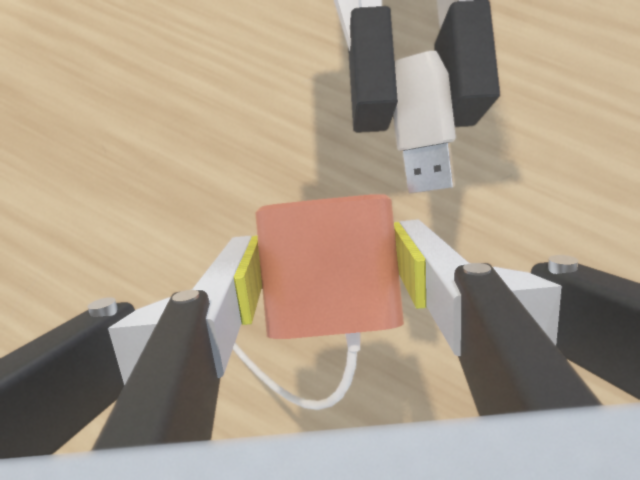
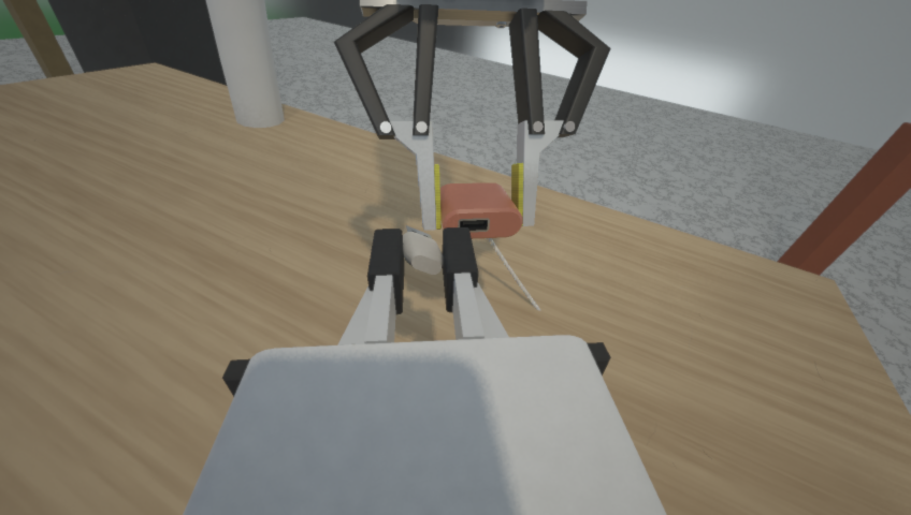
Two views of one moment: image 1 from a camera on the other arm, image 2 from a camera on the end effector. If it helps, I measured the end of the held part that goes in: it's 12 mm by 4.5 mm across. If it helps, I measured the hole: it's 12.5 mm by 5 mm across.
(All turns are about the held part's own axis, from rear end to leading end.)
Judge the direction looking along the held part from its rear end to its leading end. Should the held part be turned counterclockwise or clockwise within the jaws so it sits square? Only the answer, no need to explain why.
counterclockwise
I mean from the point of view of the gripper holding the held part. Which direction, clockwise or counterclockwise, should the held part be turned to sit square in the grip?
counterclockwise
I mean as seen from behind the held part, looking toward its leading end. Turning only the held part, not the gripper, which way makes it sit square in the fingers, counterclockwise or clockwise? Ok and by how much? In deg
counterclockwise, 25.1°
